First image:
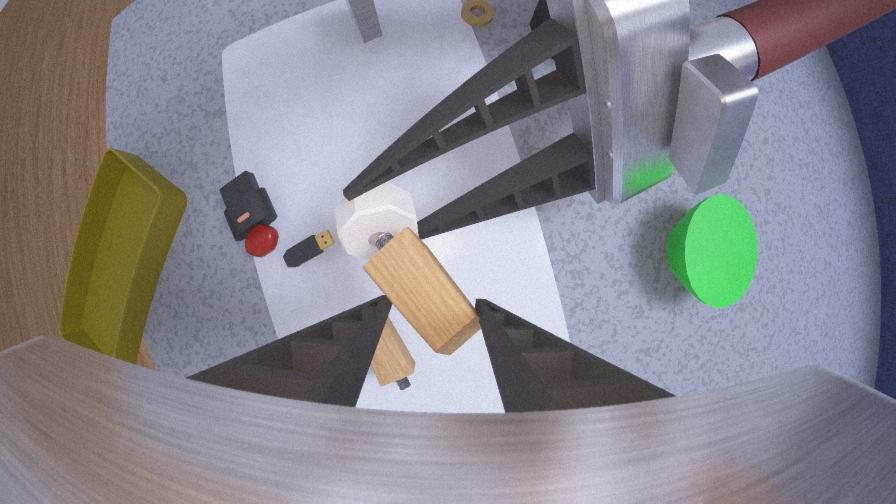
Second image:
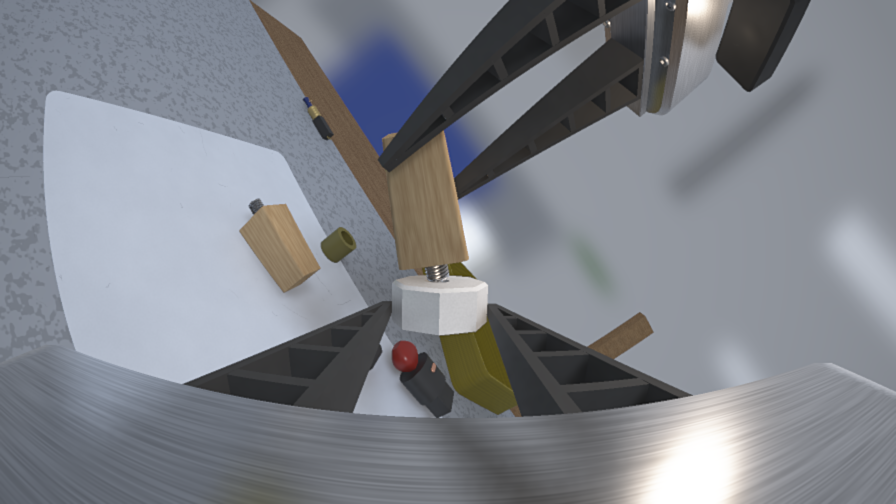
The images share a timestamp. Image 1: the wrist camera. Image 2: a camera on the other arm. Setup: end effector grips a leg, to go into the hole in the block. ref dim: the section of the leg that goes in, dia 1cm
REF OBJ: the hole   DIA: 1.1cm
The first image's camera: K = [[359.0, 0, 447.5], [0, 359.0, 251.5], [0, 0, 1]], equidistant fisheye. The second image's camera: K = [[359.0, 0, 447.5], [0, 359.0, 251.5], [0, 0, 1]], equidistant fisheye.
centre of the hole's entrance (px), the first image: (379, 239)
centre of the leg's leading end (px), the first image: (383, 239)
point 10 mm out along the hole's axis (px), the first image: (382, 255)
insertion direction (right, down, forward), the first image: [-0.27, -0.78, 0.56]
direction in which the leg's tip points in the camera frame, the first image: [-0.60, -0.67, 0.44]
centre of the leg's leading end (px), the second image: (438, 277)
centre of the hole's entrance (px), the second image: (437, 280)
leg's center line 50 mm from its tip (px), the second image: (418, 161)
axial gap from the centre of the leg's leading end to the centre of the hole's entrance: 1.8 mm
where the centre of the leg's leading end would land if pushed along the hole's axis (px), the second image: (438, 281)
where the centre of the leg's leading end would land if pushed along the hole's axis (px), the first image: (382, 236)

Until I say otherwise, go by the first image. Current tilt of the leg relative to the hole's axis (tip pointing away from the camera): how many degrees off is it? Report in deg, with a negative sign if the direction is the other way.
-1.4

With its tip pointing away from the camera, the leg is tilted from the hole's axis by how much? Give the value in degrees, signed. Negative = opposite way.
-1.4

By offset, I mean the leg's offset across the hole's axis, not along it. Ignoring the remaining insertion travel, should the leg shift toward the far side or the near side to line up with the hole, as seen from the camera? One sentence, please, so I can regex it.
It should shift toward the far side.

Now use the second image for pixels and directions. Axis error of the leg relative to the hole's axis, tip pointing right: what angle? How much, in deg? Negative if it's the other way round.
9.9

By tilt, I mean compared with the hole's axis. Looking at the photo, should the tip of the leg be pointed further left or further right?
It should be pointed further left.
